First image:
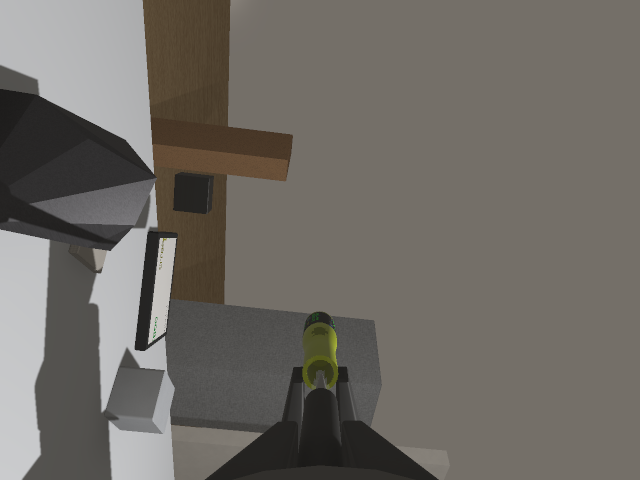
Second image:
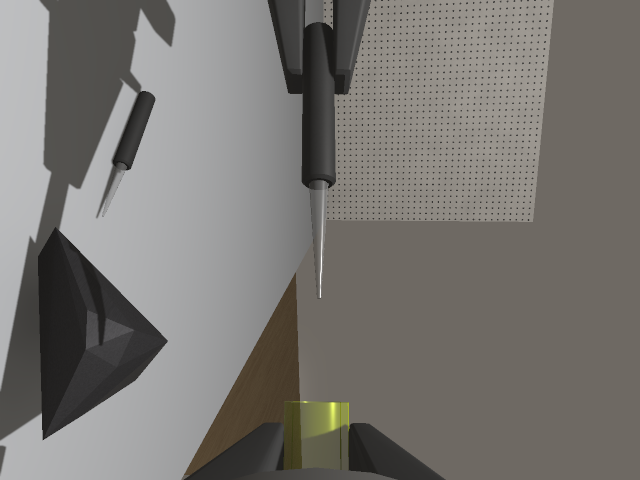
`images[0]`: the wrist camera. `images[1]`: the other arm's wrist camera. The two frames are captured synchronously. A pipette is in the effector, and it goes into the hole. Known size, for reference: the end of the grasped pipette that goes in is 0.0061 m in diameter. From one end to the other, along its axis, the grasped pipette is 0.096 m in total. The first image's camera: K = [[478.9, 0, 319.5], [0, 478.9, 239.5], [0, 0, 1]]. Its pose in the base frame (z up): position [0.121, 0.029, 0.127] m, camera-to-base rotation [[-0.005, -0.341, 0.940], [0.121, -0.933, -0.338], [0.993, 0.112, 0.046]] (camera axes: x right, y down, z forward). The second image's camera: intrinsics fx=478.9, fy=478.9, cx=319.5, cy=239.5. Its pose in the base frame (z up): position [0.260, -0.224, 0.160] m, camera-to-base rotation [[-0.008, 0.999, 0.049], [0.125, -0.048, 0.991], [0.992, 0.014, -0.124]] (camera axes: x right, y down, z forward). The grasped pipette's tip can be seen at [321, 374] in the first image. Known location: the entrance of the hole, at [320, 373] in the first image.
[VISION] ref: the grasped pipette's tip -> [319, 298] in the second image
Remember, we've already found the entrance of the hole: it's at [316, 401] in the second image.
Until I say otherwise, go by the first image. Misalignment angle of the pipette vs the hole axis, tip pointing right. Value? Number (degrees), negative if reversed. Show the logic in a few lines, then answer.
Tip at [321, 374]
50 mm back along its center line: [320, 418]
If it were straight, that would be at [322, 420]
The difference has a component of 1.8 px left
At about 3.35 px/mm, that's 1.8 / 3.35 = 0.5 mm
Its tail end leans asin(0.5 / 50) = 1° that way, so its tip points right
So: +1
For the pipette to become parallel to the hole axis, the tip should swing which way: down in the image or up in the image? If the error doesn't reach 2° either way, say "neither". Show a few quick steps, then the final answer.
Tip at [321, 374]
50 mm back along its center line: [320, 418]
If it were straight, that would be at [322, 420]
The difference has a component of 2.6 px up in the image
At about 3.36 px/mm, that's 2.6 / 3.36 = 0.8 mm
Its tail end leans asin(0.8 / 50) = 1° that way, so its tip points down in the image
So: neither
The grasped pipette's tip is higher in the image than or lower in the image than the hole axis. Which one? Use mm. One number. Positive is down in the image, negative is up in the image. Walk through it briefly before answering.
Tip at [321, 374], hole at [320, 373]
Gap along the axis ≈ 28.5 mm
Pushed straight in, it lands at [321, 358]
Its miss has a component of 15.4 px up in the image
Scale that way ≈ 2.17 px/mm
Offset = 15.4 / 2.17 = 7.1 mm
So: -7.1
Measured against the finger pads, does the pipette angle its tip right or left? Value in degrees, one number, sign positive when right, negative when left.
+1
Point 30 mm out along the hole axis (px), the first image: [320, 393]
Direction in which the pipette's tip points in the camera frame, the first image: [0.01, 0.02, 1.00]
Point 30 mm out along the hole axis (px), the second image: [317, 288]
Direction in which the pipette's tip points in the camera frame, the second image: [0.00, 0.95, -0.32]
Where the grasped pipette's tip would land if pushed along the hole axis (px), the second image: [318, 401]
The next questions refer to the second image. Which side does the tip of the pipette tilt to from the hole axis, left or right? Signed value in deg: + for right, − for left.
+1
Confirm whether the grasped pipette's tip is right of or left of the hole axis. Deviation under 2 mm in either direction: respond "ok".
ok
